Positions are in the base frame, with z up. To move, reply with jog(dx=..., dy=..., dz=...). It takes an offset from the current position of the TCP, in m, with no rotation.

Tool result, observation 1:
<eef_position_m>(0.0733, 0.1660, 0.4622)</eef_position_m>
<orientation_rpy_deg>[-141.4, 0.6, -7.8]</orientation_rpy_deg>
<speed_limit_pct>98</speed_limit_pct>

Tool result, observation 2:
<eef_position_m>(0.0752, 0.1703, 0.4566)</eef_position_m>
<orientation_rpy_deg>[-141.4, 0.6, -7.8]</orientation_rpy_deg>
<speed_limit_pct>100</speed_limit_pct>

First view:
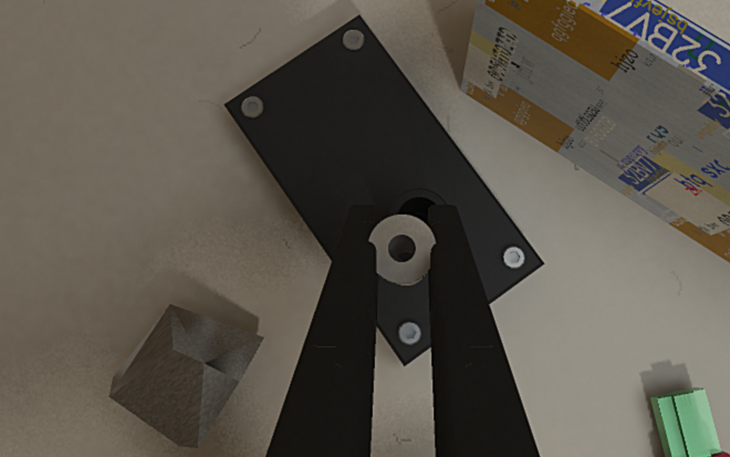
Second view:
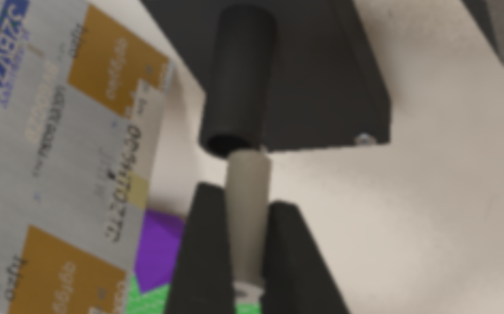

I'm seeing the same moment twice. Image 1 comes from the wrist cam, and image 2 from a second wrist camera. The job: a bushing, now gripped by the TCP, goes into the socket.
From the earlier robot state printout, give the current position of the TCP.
(0.0752, 0.1703, 0.4566)
